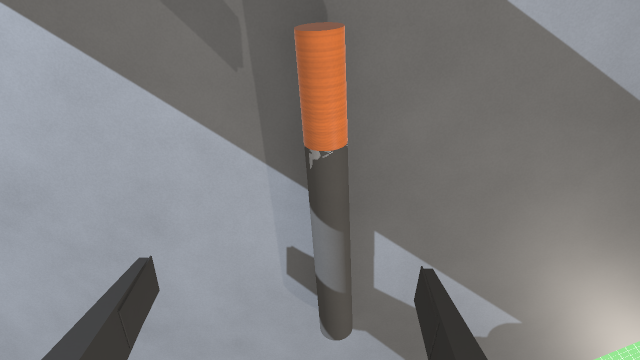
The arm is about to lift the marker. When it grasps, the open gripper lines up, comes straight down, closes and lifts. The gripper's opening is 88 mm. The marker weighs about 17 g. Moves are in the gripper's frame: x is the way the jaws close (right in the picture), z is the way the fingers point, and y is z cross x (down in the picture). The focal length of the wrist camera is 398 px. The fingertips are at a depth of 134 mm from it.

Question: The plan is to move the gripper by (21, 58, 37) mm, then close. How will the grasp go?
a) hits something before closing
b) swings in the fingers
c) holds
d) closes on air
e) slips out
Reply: c
